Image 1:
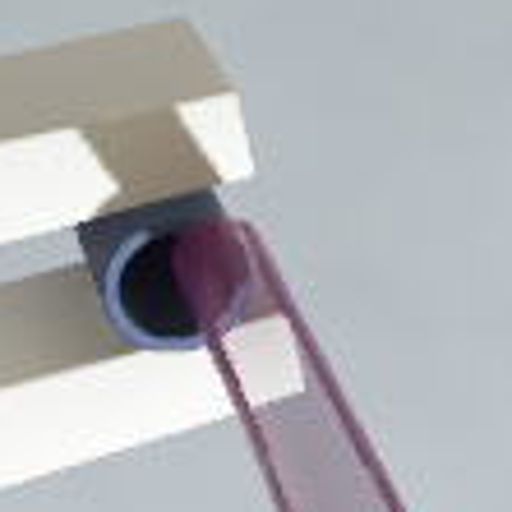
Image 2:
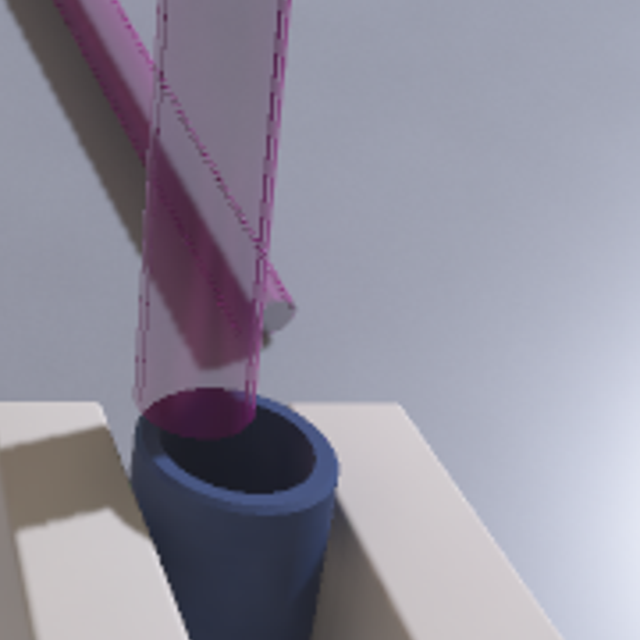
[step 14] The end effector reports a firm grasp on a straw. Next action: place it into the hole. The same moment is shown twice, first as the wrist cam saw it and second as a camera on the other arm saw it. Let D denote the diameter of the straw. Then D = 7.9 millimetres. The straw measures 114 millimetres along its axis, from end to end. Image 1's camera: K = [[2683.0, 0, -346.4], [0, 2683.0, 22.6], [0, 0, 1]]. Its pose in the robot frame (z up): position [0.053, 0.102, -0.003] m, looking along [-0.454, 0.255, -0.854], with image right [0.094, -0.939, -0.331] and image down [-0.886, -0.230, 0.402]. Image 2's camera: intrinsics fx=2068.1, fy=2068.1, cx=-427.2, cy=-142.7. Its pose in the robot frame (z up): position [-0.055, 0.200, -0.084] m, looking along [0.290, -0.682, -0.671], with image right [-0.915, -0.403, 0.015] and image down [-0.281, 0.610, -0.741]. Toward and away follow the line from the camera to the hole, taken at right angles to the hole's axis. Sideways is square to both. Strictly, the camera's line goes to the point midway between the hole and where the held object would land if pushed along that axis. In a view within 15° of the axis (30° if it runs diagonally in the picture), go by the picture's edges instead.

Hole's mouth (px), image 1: (176, 286)
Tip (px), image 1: (219, 257)
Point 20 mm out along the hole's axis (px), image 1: (221, 390)
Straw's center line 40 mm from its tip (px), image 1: (315, 458)
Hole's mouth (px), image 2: (236, 444)
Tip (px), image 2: (193, 401)
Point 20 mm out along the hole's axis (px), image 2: (274, 180)
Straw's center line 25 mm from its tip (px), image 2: (218, 75)
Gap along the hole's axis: 0 mm
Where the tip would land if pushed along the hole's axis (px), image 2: (193, 405)
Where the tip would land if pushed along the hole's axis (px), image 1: (218, 256)

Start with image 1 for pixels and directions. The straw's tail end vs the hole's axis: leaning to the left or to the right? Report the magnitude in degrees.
0°

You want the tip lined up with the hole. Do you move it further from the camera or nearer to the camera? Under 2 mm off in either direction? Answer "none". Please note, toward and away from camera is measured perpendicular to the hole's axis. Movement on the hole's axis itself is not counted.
none

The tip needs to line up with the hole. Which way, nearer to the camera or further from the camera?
Further

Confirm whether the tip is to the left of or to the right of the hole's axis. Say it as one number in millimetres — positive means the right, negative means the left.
4

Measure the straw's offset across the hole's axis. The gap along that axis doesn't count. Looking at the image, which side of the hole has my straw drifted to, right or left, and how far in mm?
Right, 4 mm

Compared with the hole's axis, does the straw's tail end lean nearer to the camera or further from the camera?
Nearer

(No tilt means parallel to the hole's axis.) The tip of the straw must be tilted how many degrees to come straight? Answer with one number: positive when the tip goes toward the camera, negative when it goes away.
+3°

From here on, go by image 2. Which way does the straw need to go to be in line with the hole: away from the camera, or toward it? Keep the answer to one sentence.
It needs to go toward the camera.

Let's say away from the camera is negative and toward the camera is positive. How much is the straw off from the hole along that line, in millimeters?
-3 mm
